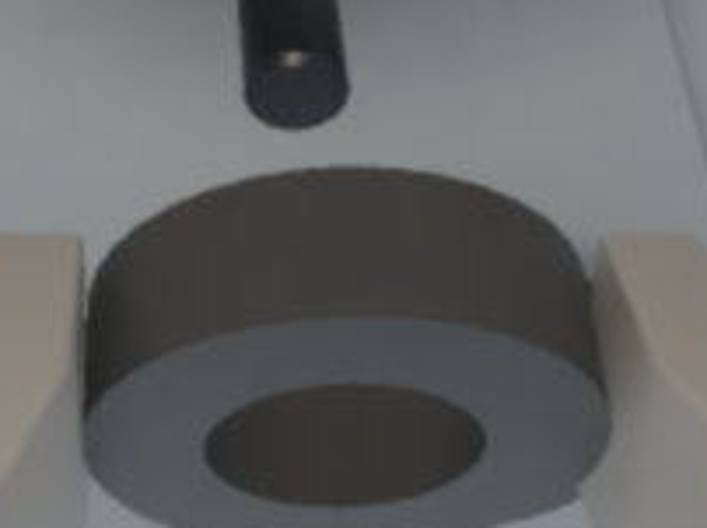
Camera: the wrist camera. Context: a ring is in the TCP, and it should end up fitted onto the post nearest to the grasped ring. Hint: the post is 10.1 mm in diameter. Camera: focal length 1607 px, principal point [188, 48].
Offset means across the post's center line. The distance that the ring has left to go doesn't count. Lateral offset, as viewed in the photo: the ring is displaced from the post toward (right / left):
Right

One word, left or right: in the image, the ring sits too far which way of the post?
right

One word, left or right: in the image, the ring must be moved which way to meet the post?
left

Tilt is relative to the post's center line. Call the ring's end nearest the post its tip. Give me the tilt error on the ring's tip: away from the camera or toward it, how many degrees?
Toward the camera, 10°

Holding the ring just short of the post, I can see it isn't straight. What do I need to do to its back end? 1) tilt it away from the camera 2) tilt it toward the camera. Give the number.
2

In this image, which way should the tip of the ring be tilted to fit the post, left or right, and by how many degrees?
Left, 2 degrees

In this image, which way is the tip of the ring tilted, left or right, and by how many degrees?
Right, 2 degrees

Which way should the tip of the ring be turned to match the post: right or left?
Left
